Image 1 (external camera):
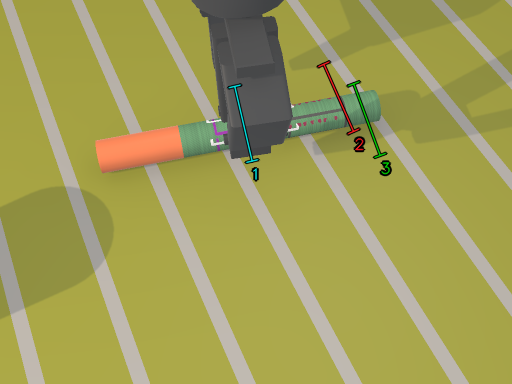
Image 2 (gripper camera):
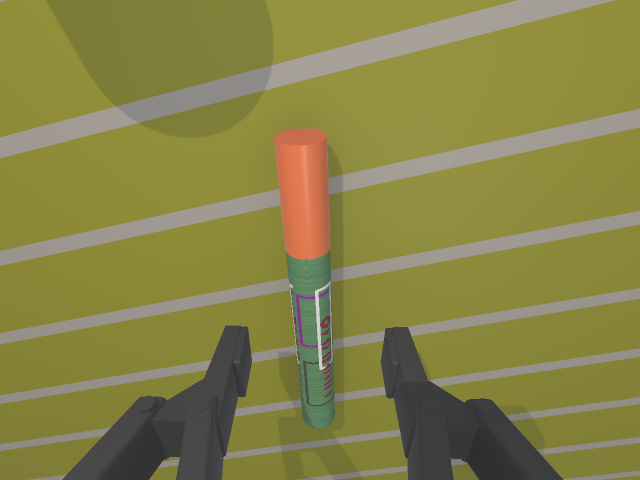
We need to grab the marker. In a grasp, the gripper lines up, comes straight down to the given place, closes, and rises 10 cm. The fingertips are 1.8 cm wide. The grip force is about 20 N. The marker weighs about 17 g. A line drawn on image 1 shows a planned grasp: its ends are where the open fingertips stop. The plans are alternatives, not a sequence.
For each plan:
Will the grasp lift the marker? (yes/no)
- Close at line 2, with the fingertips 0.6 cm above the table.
yes
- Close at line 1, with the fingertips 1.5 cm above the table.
no
